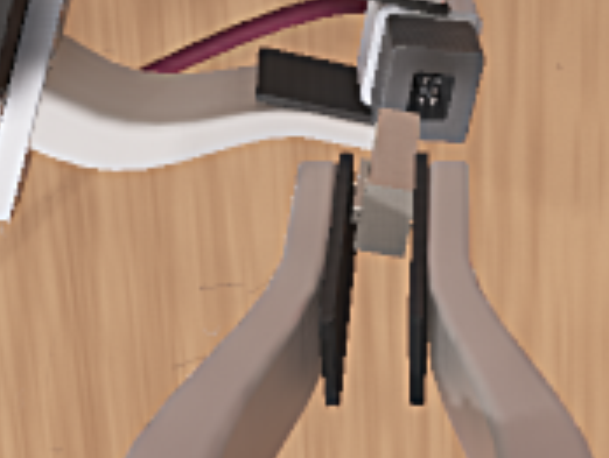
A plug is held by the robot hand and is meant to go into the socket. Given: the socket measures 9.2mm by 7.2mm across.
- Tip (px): [395, 134]
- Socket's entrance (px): [430, 97]
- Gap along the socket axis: 12.4 mm
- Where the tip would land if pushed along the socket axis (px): [388, 91]
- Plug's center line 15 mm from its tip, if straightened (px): [406, 194]

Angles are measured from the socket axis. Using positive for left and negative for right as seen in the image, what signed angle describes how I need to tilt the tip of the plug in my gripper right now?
7°

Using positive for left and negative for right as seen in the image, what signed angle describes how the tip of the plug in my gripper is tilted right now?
-7°

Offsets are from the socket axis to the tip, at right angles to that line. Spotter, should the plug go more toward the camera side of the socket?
No

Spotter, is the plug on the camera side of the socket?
Yes

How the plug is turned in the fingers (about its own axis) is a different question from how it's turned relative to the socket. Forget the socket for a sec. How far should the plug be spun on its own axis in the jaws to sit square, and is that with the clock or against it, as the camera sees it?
11 degrees against the clock

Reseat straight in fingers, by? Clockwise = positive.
-11°

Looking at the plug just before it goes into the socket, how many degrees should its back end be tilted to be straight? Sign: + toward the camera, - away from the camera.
-10°
